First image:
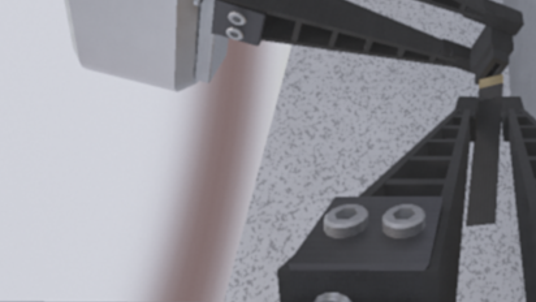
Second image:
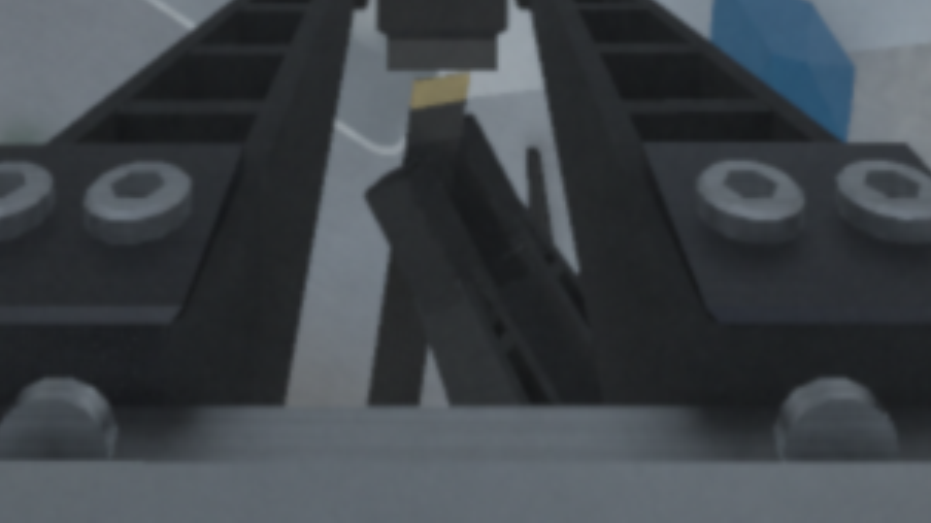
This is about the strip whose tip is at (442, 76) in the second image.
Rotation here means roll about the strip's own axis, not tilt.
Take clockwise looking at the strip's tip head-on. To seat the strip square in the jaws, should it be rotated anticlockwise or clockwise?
anticlockwise
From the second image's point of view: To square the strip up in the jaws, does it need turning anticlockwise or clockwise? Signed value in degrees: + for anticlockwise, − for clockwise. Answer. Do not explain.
+27
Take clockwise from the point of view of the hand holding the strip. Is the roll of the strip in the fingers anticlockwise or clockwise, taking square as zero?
anticlockwise
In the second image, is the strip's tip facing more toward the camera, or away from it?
toward
